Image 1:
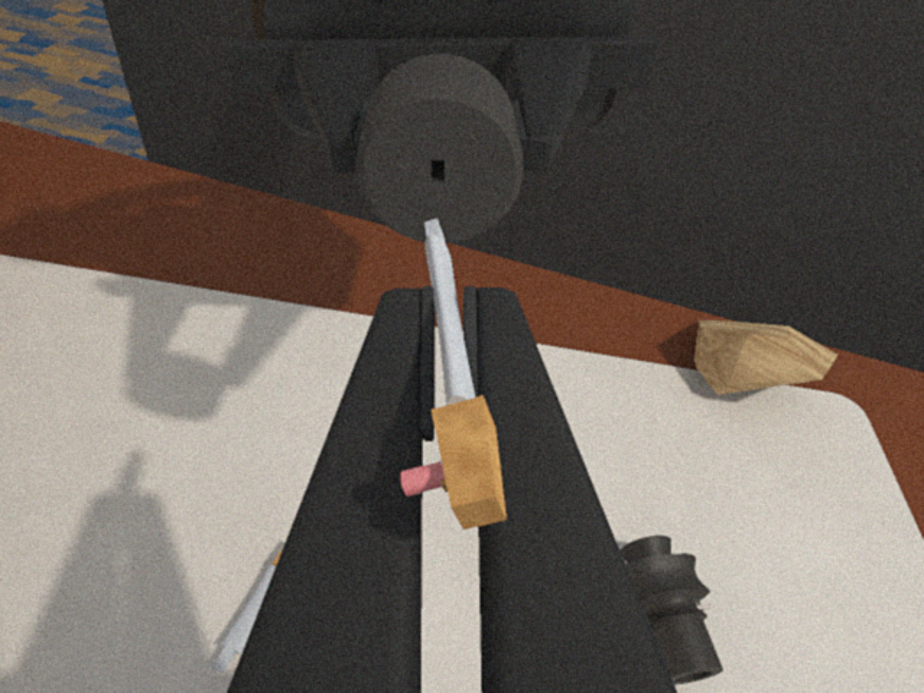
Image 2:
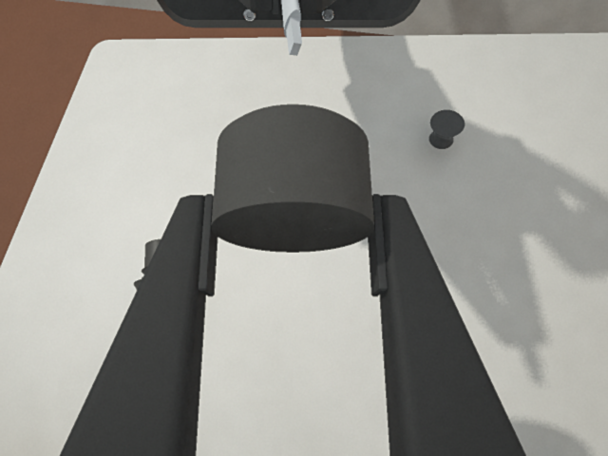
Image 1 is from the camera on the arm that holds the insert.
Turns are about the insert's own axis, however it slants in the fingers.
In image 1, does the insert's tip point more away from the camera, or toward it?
away
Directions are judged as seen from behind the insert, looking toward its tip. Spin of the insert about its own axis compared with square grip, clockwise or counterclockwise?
counterclockwise
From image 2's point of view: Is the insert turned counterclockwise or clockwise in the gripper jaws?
clockwise
